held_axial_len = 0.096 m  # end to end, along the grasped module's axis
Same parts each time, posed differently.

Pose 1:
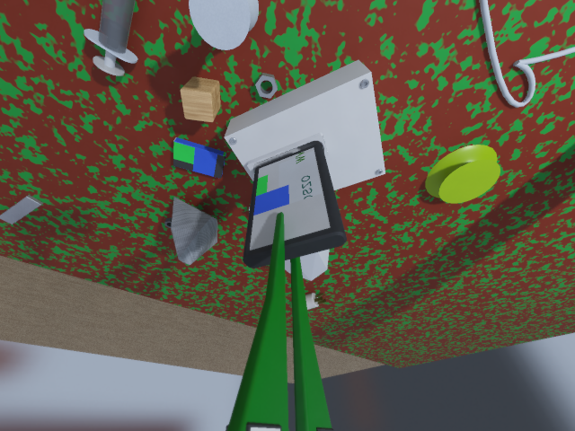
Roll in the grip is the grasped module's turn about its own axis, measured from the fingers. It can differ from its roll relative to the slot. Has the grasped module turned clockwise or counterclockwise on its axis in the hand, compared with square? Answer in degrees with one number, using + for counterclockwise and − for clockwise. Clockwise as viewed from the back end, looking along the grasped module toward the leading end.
-6

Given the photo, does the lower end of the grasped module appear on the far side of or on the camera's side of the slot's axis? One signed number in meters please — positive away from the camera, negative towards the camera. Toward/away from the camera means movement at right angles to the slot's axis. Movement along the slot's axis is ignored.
-0.0008

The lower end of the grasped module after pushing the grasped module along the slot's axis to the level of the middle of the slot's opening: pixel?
[288, 159]

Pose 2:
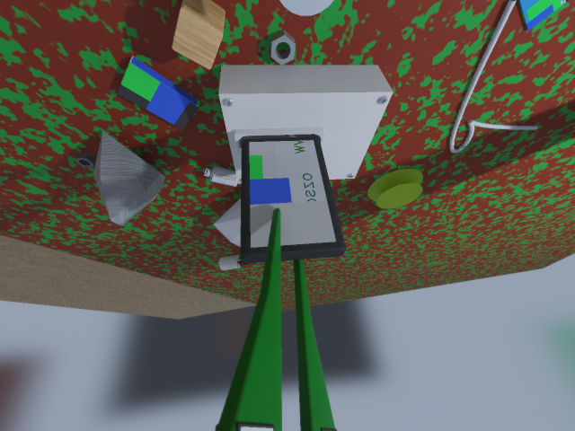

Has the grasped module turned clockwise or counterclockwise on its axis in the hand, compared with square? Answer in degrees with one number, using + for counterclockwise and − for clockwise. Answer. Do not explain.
-31

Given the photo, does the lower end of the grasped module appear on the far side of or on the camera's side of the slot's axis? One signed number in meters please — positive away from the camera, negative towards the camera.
-0.0003

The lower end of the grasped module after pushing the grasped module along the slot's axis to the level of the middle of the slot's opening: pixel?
[281, 143]

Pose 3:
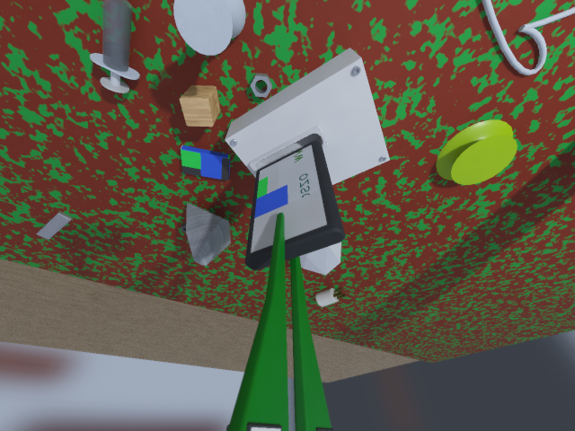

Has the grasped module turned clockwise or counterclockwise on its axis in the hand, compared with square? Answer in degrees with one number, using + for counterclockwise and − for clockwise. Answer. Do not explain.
0

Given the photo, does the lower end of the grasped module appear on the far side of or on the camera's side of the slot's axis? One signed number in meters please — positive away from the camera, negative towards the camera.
0.0000

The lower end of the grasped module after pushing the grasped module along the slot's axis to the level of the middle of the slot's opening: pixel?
[287, 156]

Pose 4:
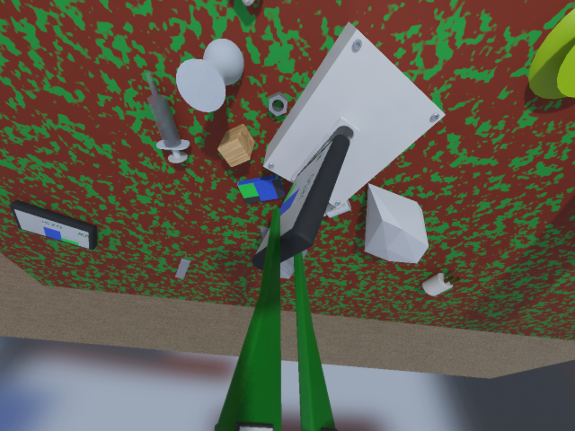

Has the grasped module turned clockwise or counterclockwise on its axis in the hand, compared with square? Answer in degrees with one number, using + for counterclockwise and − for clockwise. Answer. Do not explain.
29

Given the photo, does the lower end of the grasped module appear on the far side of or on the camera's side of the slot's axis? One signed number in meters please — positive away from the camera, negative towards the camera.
-0.0032

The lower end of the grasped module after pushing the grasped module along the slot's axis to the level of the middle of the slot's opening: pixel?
[320, 155]

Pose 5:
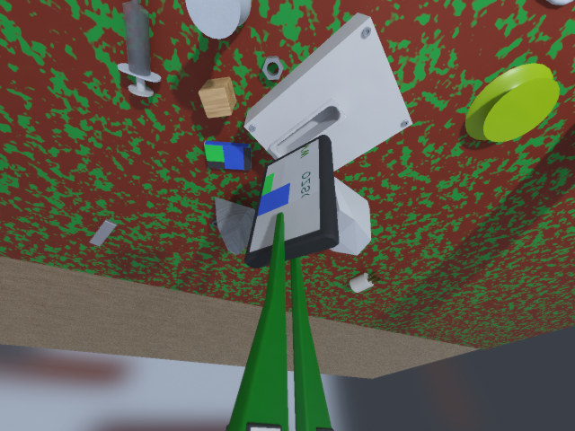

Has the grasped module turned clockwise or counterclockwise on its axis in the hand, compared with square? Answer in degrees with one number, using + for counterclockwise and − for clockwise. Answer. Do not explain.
5

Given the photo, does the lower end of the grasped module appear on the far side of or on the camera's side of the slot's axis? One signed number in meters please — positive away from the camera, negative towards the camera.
0.0058

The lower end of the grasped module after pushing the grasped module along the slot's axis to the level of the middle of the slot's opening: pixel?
[295, 141]

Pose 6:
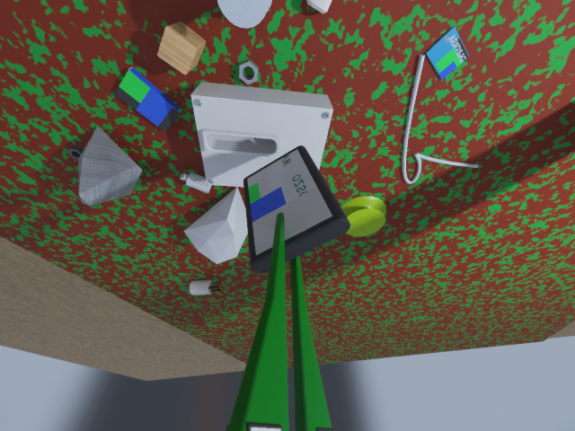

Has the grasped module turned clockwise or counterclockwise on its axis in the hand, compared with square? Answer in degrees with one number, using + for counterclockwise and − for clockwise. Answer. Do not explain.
-2

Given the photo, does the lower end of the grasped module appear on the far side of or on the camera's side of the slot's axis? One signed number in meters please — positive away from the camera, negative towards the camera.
0.0004

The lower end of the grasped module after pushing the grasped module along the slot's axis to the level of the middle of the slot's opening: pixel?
[275, 151]

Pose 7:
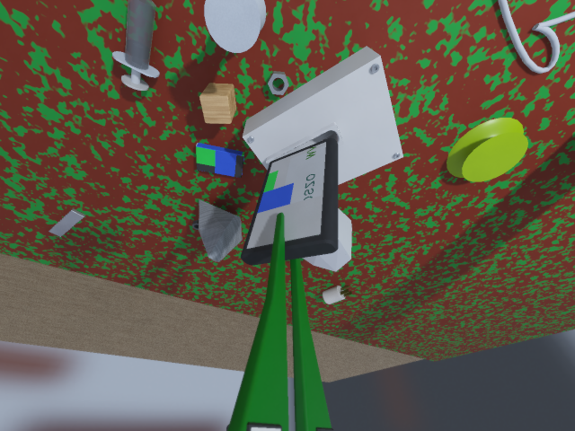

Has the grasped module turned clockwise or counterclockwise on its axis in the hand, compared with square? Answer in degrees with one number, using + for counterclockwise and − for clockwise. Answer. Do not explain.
0

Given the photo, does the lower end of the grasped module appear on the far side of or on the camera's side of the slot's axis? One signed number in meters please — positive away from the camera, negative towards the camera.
-0.0064

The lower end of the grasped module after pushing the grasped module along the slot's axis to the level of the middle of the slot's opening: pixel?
[300, 146]

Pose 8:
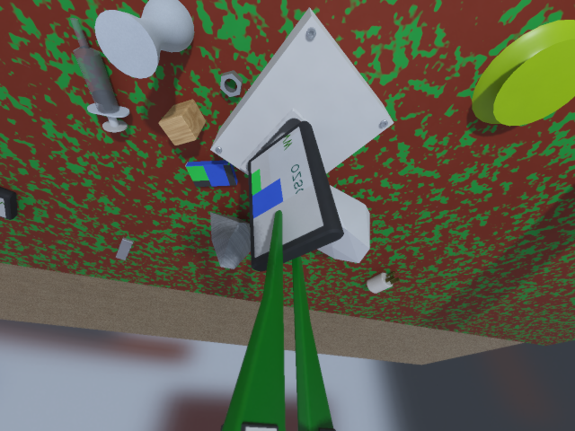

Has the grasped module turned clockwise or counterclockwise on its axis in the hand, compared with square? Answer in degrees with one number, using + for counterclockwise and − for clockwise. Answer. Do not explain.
9

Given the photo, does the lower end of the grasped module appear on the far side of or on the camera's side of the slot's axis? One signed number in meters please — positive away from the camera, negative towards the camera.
-0.0053

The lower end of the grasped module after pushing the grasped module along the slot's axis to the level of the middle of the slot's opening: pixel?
[278, 144]
